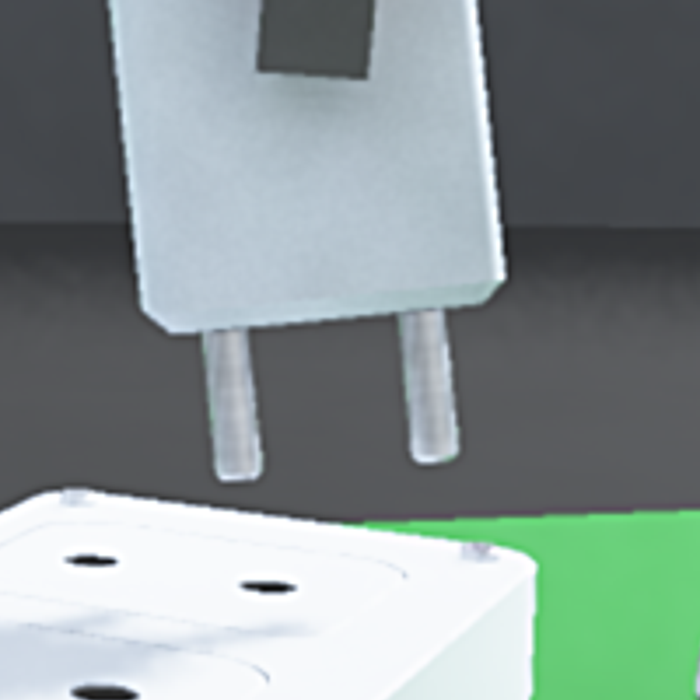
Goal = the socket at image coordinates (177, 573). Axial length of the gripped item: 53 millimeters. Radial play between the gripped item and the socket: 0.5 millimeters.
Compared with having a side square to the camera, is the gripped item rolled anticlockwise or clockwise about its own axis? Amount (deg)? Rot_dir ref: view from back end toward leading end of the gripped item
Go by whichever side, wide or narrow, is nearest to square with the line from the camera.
anticlockwise, 7 degrees
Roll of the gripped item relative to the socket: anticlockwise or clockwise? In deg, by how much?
anticlockwise, 26 degrees
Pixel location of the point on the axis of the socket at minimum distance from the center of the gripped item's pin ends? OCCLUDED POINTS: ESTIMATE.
x=180, y=449
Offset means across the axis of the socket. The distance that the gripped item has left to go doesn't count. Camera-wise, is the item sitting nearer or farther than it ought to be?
nearer
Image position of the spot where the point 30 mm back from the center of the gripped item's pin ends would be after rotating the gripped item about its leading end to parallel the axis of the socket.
x=347, y=164
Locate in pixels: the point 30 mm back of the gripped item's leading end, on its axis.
x=305, y=164
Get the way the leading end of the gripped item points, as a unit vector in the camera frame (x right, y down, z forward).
[0.11, 0.99, 0.00]
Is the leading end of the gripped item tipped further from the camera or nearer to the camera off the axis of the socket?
nearer
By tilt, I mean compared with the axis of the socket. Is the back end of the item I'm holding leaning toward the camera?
No.
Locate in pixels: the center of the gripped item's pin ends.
x=337, y=468
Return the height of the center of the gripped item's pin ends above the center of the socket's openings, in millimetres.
13 mm
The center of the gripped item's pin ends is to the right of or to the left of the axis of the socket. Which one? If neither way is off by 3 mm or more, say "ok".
right
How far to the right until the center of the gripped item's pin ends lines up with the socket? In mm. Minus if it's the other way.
-15
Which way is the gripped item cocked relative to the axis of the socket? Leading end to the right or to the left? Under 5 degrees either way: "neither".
right
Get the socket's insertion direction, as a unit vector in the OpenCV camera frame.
[0.00, 0.99, 0.12]
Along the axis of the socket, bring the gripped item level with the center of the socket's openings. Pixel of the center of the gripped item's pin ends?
x=333, y=595
